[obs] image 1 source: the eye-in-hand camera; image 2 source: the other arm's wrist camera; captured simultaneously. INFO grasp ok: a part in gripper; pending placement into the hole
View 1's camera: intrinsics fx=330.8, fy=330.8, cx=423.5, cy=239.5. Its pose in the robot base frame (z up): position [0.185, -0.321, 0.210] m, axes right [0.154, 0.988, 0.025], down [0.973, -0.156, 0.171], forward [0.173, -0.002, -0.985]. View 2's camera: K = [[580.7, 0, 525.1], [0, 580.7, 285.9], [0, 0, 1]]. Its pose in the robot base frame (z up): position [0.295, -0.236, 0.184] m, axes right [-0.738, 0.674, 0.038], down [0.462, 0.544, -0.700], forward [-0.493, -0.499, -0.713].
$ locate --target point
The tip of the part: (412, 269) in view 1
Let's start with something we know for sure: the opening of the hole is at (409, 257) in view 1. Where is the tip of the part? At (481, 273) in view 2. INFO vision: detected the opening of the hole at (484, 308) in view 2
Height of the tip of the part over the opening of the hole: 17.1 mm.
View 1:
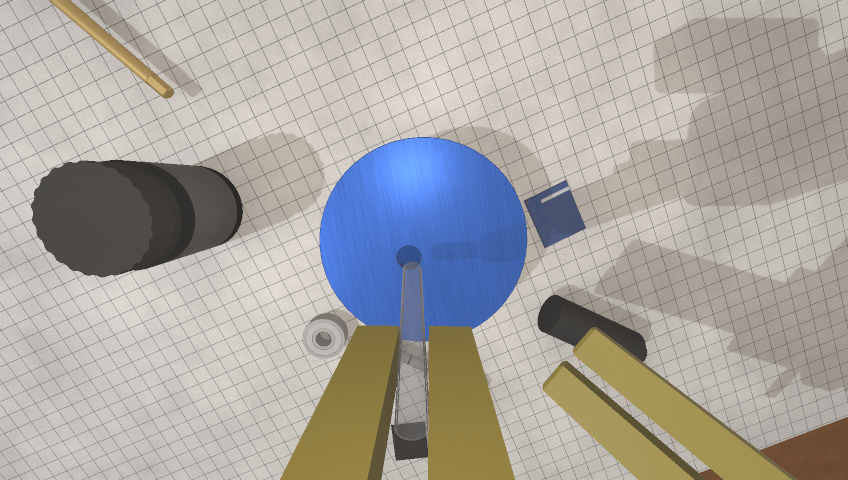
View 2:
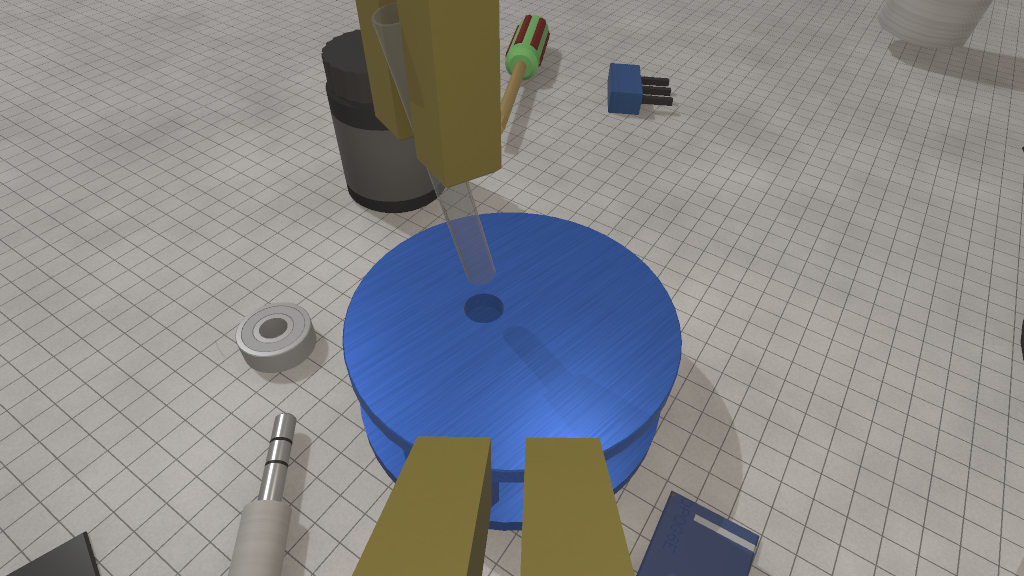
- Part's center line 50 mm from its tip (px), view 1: (412, 348)
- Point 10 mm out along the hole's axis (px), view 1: (408, 262)
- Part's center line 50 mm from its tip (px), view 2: (433, 130)
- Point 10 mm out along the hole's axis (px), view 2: (483, 285)
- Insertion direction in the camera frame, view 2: [-0.04, 0.70, 0.71]
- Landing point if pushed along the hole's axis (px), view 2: (482, 313)
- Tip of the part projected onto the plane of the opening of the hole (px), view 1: (412, 260)
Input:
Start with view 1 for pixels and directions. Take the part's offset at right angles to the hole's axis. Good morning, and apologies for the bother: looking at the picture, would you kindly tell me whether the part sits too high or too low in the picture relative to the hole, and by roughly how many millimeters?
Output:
Too low, by 1.7 mm
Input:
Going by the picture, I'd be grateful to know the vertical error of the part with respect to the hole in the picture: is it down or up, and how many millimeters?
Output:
Down, 1.7 mm
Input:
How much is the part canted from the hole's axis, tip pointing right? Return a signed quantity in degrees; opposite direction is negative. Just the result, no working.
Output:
0
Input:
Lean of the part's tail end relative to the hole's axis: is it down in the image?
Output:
Yes
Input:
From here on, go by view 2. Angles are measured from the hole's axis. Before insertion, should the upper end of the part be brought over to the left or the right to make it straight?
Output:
right
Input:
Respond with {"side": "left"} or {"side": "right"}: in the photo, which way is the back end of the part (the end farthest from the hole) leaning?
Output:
{"side": "left"}
